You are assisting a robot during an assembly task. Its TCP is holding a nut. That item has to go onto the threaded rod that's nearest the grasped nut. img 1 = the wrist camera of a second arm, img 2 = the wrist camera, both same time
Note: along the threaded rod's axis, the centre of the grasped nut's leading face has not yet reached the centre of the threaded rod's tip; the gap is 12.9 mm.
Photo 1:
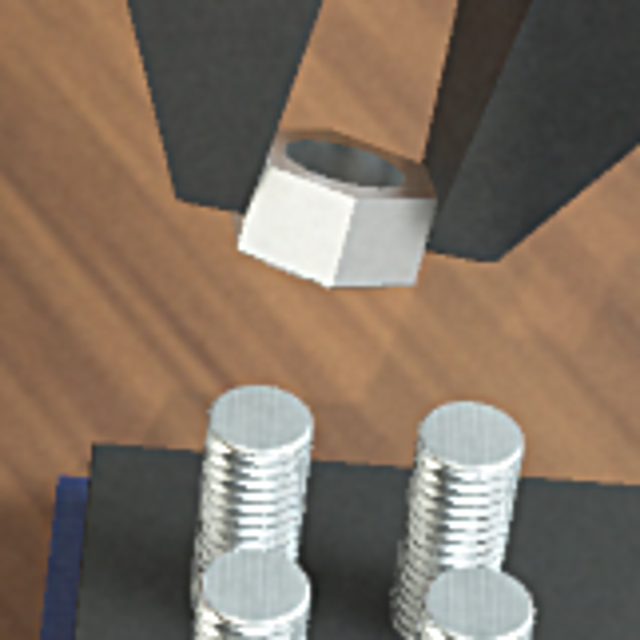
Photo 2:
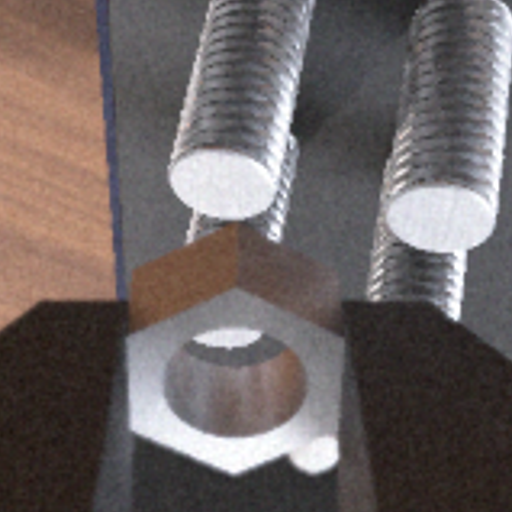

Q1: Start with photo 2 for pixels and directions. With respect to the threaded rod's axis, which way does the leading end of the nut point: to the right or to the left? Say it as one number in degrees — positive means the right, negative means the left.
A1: -7

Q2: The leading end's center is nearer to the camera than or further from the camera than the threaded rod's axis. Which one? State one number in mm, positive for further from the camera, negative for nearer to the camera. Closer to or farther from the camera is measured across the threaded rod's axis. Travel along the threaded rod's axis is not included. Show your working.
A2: Photo 2: leading end at (235,314), threaded rod at (221,186)
Photo 1: leading end at (320,252), threaded rod at (261,417)
Let g be the gap along the axis, d the offset away from photo 2's camera, and s the offset to the right in photo 2
s ≈ 2.7 mm
In photo 2 it looks 7.7 mm out along the axis: 0.79 g + 0.61 d - 0.01 s = 7.7
In photo 1 it looks 12.2 mm out along the axis: 0.75 g - 0.66 d - 0.03 s = 12.2
Solving: g = 12.9 mm, d = -4.0 mm
Final answer: -4.0

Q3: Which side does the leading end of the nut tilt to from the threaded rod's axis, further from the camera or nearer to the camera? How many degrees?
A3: further, 19°
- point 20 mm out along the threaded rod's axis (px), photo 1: (285,200)
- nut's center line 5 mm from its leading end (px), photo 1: (337,187)
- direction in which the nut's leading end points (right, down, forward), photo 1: [-0.23, 0.88, 0.41]
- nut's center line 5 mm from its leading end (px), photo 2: (235,366)
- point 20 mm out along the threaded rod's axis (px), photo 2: (166,431)
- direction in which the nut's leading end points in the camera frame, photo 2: [0.00, -0.66, 0.75]
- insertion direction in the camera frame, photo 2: [0.17, -0.84, 0.51]
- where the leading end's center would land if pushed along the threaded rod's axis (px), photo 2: (266,159)
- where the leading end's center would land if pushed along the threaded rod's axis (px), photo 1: (303,388)
